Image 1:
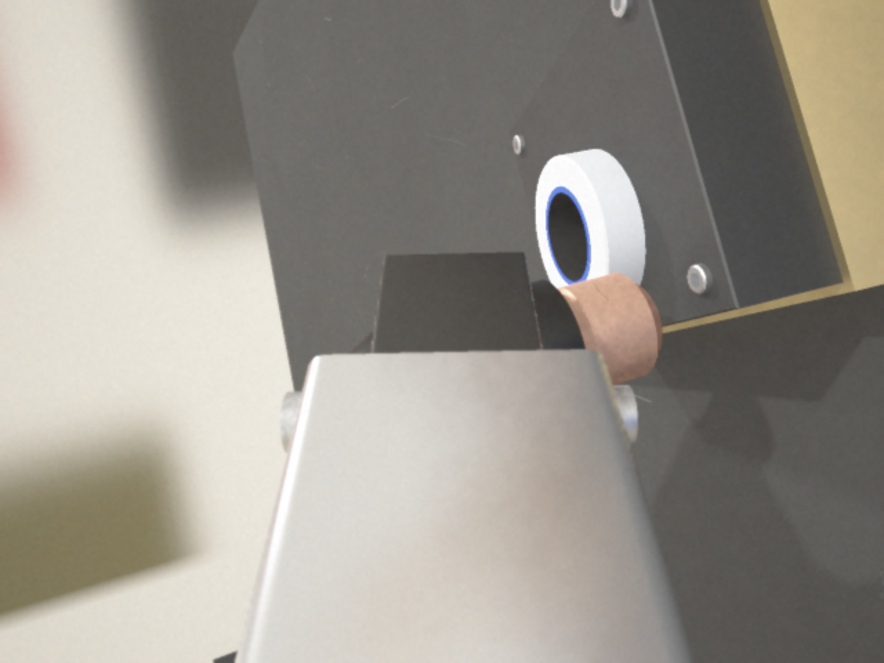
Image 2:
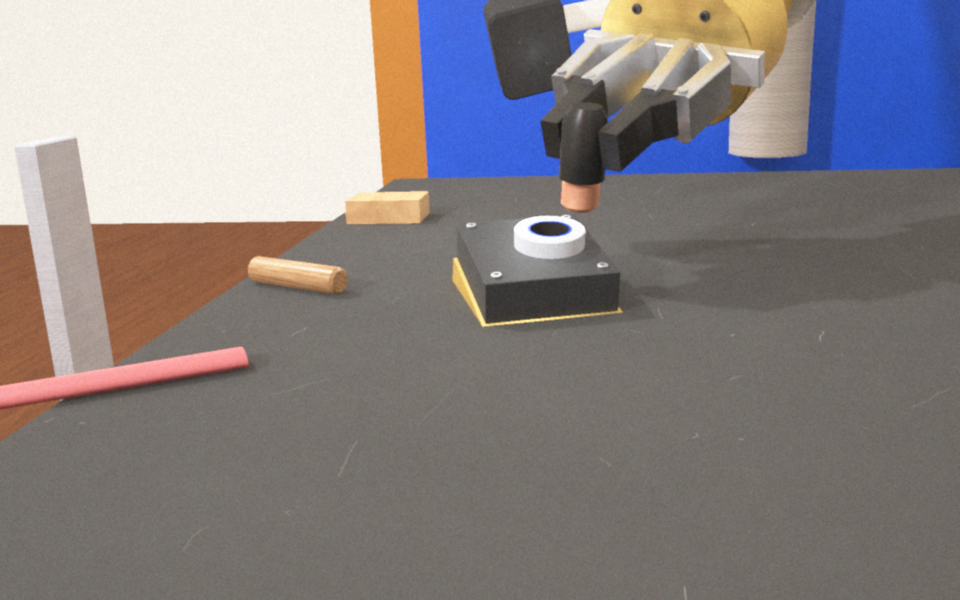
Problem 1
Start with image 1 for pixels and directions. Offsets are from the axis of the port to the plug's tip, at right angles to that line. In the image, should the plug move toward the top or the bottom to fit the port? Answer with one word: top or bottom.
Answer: top
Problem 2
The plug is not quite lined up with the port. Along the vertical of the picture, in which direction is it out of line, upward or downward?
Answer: Downward
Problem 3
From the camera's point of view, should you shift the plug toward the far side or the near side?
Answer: The far side
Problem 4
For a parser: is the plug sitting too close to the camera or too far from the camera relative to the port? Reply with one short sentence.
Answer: It is too close to the camera.
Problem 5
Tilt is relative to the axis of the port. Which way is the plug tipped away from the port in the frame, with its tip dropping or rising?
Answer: rising
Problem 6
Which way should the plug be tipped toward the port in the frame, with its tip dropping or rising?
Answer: dropping
